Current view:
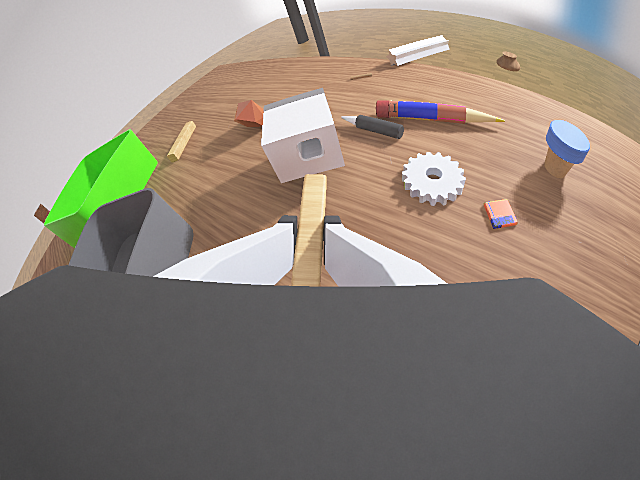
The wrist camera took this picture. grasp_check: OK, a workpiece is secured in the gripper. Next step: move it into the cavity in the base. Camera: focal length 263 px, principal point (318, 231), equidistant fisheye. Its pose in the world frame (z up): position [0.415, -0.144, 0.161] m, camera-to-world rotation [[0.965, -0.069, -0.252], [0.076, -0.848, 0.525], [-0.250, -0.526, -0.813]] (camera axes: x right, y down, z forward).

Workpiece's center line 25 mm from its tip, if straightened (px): (320, 211)
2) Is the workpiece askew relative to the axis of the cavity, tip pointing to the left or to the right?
Right
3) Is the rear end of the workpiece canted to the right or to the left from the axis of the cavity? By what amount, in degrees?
10.5 deg left
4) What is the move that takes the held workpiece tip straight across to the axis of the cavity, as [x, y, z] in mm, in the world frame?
[0.3, 0.1, 0.6]
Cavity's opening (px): (310, 149)
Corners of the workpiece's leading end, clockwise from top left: (304, 173), (326, 174), (326, 189), (305, 188)
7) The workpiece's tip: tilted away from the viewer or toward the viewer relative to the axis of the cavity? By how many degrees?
1.3 deg toward
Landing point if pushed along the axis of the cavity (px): (310, 150)
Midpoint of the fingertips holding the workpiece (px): (310, 236)
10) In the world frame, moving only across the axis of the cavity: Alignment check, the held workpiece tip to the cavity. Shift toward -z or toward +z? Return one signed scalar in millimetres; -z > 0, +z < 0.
-1
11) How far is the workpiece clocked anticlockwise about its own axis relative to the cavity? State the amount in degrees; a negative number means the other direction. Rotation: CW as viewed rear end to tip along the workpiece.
-14.0
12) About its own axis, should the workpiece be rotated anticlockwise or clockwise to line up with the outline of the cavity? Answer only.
Anticlockwise
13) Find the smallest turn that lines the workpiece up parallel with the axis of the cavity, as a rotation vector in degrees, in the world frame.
[0, 0, 11]
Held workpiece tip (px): (315, 181)
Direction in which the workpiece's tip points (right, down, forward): [0.06, -0.84, 0.53]
